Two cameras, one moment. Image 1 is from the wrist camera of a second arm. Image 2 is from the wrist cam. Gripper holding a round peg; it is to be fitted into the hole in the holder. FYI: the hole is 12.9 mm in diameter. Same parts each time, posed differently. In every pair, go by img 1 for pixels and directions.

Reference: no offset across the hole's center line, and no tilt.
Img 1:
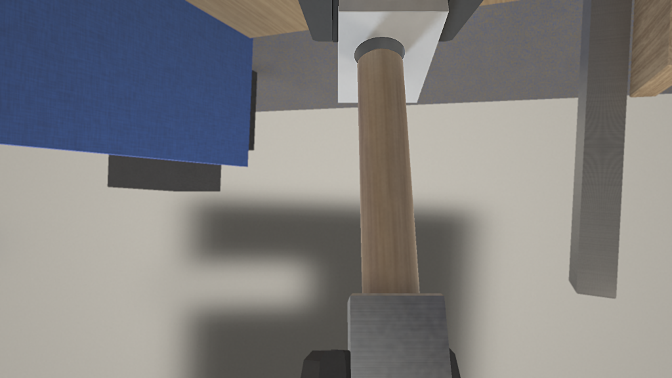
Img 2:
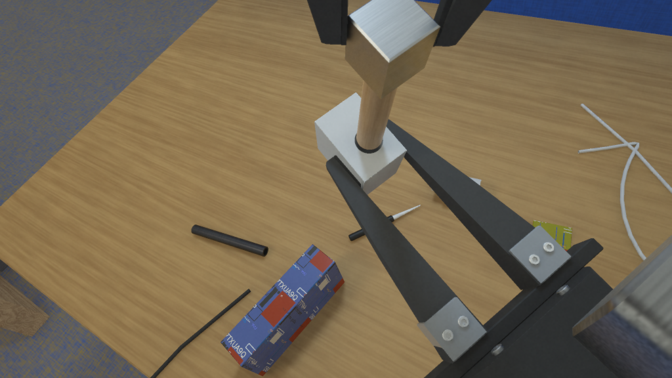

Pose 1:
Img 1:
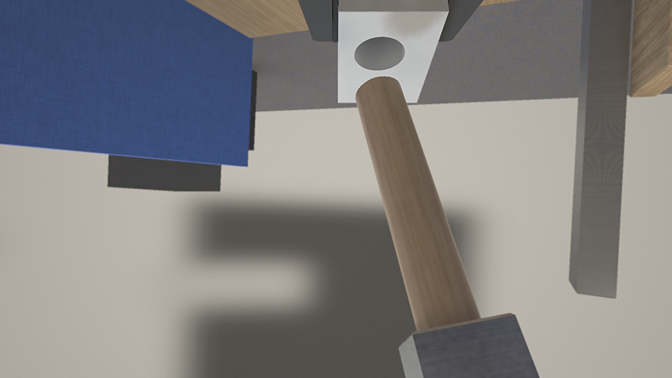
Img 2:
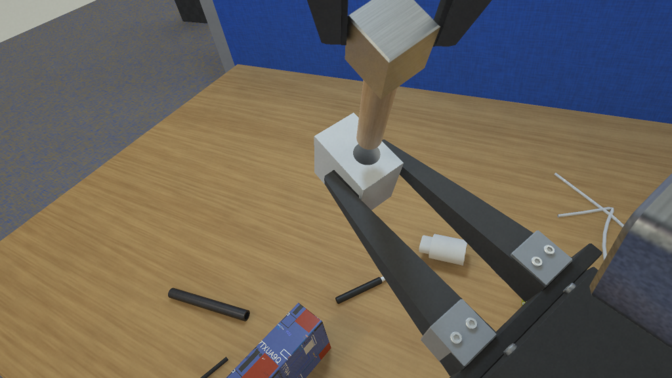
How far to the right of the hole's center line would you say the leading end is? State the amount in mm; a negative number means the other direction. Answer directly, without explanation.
-1.1

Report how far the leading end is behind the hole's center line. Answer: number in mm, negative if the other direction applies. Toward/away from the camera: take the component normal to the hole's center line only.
1.1

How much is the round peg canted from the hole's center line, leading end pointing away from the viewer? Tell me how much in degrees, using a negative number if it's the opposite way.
7.2

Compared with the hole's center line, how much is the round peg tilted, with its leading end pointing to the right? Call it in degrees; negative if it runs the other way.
-11.2
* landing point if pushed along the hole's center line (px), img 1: (375, 57)

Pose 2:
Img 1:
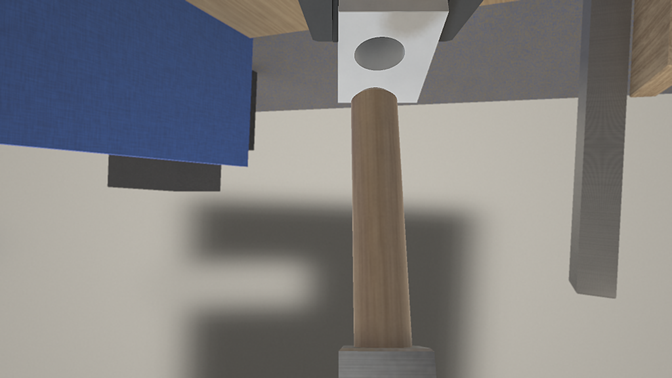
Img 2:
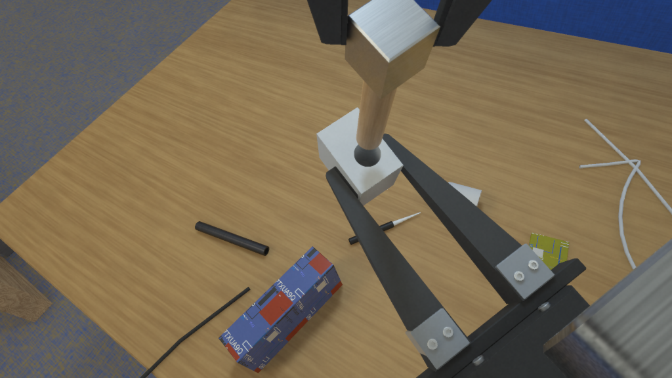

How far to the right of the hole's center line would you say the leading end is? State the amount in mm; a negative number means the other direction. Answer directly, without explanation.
-1.9

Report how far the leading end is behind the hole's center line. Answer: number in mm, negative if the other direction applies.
2.4

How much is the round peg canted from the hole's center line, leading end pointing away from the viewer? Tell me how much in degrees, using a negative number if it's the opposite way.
0.0

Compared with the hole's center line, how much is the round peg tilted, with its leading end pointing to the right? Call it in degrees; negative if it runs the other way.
0.1
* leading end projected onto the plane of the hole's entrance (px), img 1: (372, 61)

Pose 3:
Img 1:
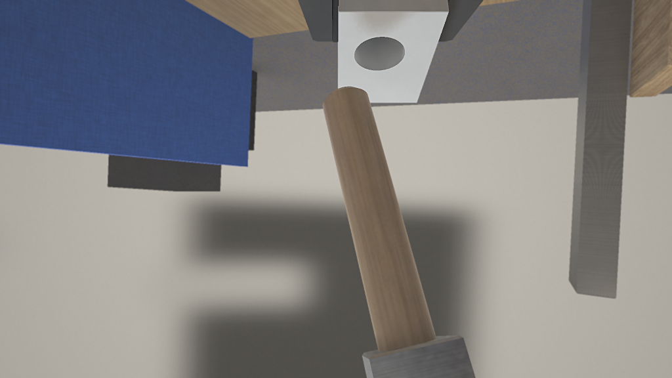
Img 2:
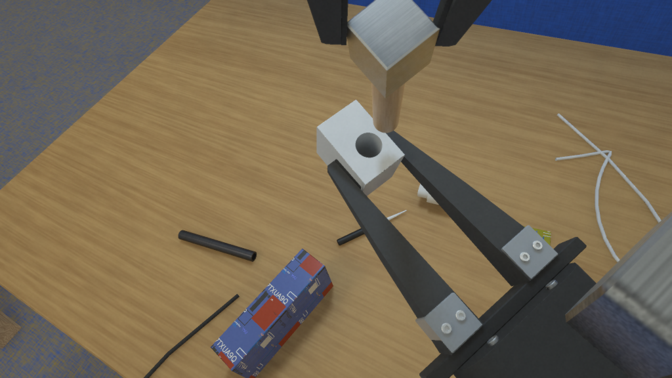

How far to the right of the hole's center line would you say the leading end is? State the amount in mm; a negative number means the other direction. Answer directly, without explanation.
-9.2

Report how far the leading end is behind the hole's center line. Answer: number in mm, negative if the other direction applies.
0.5

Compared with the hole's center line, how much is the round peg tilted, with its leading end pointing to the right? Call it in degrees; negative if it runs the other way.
-11.8
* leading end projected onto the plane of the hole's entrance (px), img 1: (343, 57)

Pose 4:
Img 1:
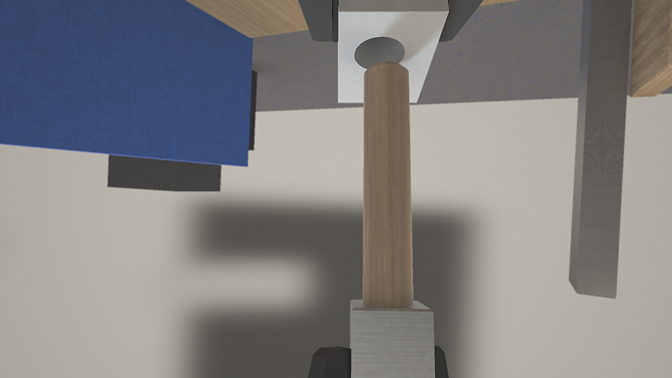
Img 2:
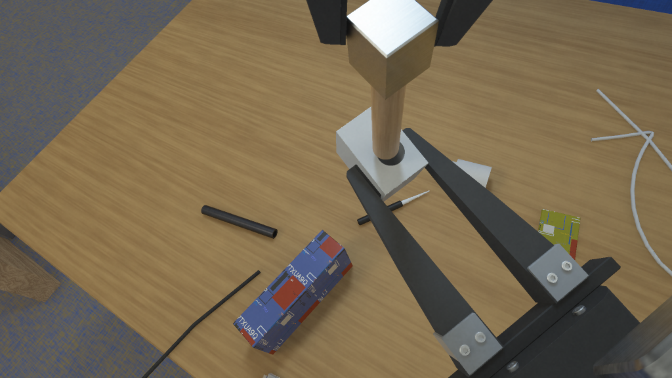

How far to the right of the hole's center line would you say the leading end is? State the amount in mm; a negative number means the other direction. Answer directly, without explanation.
1.5

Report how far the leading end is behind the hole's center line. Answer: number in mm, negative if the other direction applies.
2.1

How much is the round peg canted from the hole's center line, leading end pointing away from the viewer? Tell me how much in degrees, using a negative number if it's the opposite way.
-10.2

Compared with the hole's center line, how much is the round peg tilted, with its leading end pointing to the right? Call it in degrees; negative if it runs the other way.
2.3
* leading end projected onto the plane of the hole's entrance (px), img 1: (385, 59)
